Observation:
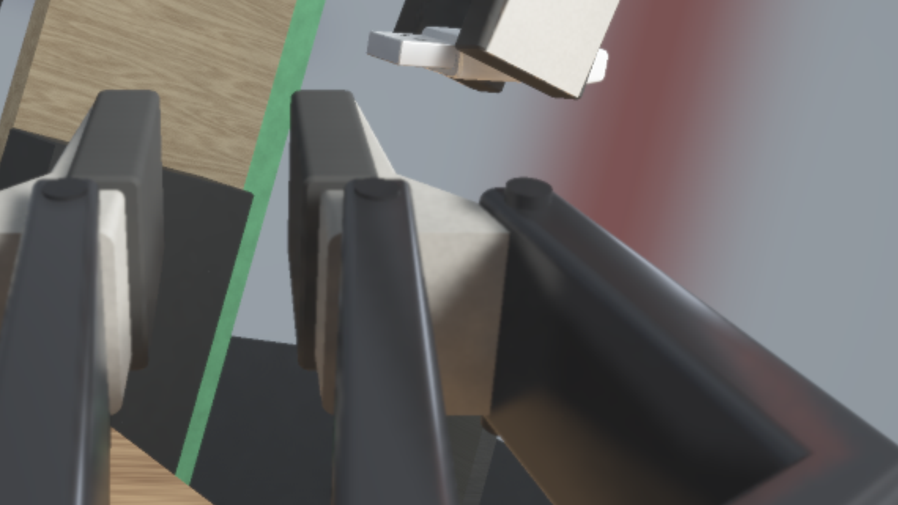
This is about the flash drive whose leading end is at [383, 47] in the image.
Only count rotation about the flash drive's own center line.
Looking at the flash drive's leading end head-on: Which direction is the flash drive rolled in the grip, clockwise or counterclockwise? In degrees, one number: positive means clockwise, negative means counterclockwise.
8.8

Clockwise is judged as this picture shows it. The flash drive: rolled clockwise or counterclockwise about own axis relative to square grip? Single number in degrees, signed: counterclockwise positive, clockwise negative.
-8.8

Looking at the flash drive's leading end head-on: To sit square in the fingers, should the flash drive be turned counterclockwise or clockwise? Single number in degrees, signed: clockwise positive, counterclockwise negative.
-8.8

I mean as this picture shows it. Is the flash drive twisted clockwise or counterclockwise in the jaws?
clockwise

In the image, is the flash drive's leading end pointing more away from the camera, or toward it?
toward
